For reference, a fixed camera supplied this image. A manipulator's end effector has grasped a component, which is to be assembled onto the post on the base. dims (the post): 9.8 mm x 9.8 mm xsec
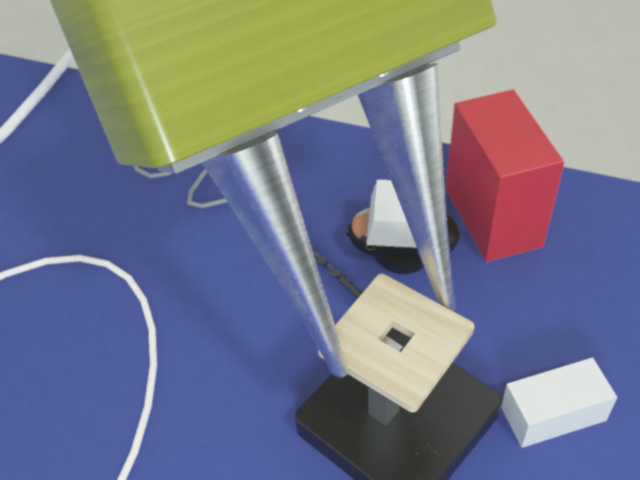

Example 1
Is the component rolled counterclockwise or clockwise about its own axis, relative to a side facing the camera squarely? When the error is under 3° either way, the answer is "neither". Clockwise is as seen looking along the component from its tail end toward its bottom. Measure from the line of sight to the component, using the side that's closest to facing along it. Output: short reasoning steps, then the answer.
Across its bottom, its midline runs from [349, 315] to [445, 371]
Square to the camera, that would run from [339, 338] to [453, 346]
So it's rolled about 30° clockwise
So: Clockwise
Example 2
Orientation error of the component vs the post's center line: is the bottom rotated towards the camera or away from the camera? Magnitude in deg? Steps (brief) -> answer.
If it were straight, the component would be seen about 33° from end-on
It's seen about 33° from end-on
Its tail end leans 33 - 33 = 0°
So: 0°
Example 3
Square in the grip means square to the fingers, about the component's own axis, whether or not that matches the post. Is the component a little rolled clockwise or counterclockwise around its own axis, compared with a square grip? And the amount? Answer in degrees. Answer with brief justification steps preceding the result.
Across its bottom, its midline runs from [349, 315] to [445, 371]
Square in the fingers, that would run from [361, 305] to [433, 383]
So it's rolled about 18° counterclockwise
So: 18° counterclockwise
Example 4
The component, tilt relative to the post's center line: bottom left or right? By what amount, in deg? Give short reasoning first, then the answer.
Bottom at [396, 342]
10 mm back along its center line: [397, 328]
If it were straight, that would be at [396, 328]
The difference has a component of 0.2 px right
At about 2.6 px/mm, that's 0.2 / 2.6 = 0.1 mm
Its tail end leans asin(0.1 / 10) = 1° that way, so its bottom points left
So: 1° left
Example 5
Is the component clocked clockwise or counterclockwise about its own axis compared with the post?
Counterclockwise
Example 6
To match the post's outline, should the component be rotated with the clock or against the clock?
with
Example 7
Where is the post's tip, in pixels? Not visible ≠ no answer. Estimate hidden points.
[385, 348]
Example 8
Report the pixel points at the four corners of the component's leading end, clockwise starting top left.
[380, 279], [475, 330], [414, 414], [316, 354]
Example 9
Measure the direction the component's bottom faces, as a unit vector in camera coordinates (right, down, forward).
[0.04, 0.64, 0.77]
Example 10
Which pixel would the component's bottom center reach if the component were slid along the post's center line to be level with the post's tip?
[396, 346]
